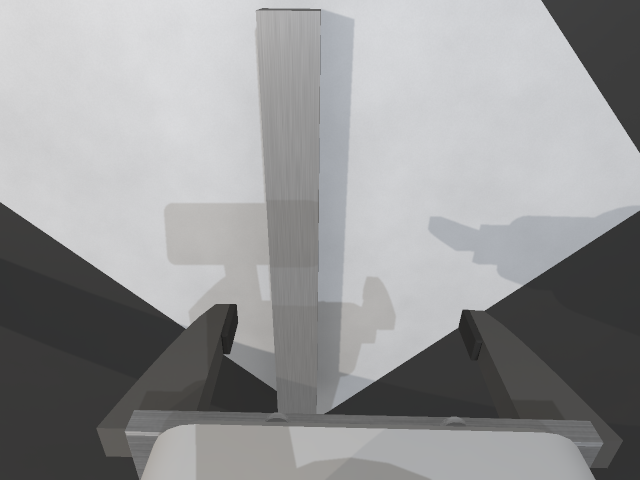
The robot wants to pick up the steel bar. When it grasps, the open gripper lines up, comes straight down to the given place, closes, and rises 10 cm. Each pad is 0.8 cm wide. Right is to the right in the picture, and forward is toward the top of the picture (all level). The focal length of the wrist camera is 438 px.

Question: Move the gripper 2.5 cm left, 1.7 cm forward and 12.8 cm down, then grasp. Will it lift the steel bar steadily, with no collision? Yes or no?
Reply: No
